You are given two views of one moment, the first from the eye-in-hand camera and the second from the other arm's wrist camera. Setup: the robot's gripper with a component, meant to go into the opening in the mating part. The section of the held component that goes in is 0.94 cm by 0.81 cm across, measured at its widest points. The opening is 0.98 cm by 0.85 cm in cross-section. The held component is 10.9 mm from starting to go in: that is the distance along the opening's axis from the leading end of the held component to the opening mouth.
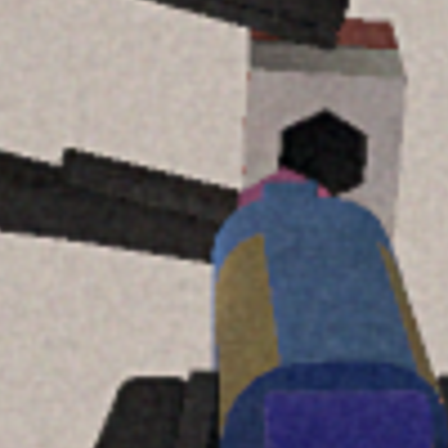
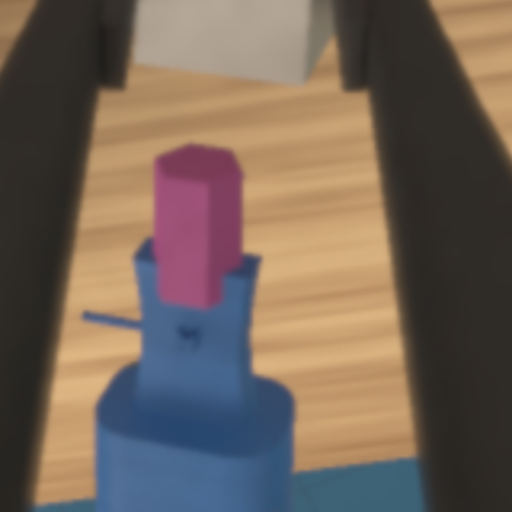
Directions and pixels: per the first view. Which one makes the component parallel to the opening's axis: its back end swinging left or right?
Left
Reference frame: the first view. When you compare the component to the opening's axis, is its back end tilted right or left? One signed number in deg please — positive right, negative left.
2
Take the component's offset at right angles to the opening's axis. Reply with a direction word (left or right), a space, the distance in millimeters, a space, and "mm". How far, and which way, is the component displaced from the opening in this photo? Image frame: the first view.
left 4 mm
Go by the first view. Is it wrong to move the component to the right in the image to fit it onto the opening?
No
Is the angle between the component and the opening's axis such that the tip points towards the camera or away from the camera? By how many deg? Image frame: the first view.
Away, 1°
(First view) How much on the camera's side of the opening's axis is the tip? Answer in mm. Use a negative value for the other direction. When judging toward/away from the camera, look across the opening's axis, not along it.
-2
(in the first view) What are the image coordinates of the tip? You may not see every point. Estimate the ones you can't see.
(283, 215)
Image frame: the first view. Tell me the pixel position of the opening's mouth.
(322, 156)
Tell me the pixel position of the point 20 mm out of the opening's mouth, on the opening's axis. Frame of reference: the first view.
(329, 223)
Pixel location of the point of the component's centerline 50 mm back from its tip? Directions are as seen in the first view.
(321, 433)
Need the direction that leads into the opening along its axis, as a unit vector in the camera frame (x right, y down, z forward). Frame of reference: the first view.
[-0.09, -0.36, 0.93]
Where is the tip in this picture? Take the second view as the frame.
(198, 162)
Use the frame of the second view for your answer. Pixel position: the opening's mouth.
(238, 48)
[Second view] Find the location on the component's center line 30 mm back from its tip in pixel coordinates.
(195, 423)
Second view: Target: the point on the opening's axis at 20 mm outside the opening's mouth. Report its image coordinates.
(227, 233)
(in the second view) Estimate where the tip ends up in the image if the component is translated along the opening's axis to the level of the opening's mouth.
(203, 57)
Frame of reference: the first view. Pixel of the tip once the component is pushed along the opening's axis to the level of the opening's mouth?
(282, 179)
